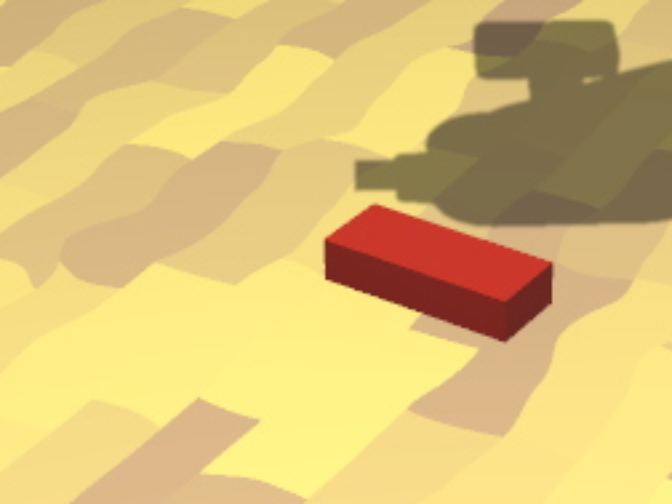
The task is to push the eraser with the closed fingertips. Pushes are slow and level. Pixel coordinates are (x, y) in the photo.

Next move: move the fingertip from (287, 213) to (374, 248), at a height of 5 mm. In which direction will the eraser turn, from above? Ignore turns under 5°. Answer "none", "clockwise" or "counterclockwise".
none
